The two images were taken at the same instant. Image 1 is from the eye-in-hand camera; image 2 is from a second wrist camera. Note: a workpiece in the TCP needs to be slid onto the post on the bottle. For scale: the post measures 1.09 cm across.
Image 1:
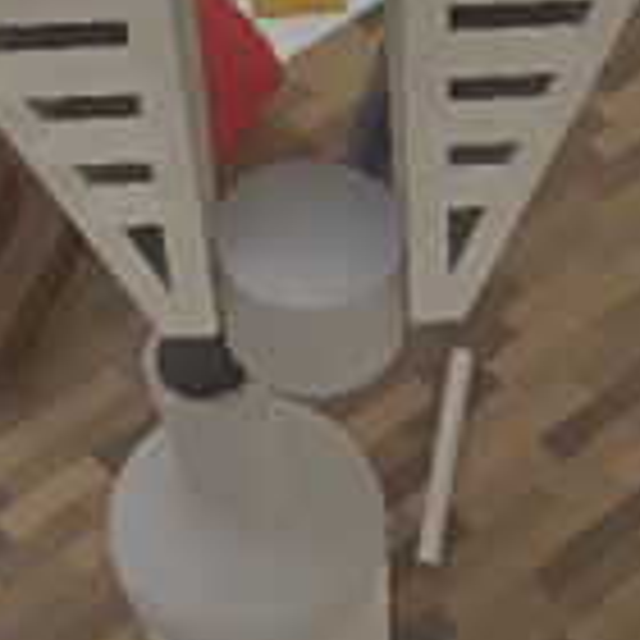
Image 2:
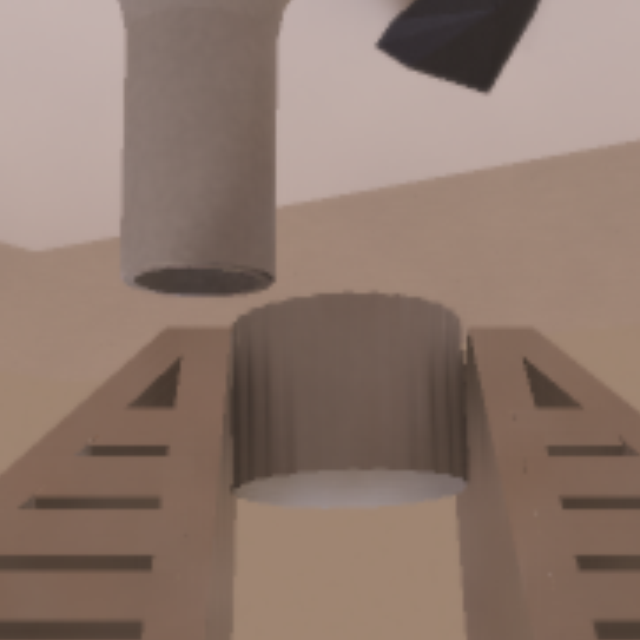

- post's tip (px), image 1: [203, 356]
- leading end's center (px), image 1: [314, 324]
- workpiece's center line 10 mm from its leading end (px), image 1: [309, 244]
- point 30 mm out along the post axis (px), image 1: [139, 119]
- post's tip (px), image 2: [197, 282]
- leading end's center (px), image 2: [345, 328]
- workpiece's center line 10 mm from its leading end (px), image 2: [350, 470]
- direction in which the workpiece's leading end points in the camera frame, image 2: [-0.02, -0.97, 0.24]
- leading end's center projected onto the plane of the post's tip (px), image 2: [345, 281]
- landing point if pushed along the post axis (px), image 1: [316, 344]
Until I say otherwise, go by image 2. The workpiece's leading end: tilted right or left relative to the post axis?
left
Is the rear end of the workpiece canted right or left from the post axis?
right
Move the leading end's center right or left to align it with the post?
left
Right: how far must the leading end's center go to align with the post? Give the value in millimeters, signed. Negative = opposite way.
-10.3
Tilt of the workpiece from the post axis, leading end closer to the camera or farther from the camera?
farther
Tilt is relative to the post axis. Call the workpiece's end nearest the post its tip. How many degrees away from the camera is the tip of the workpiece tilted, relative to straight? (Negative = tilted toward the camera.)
6°
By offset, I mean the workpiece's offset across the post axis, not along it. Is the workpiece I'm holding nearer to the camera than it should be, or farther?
It's nearer than it should be.
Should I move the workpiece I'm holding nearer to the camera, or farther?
I should move it farther.
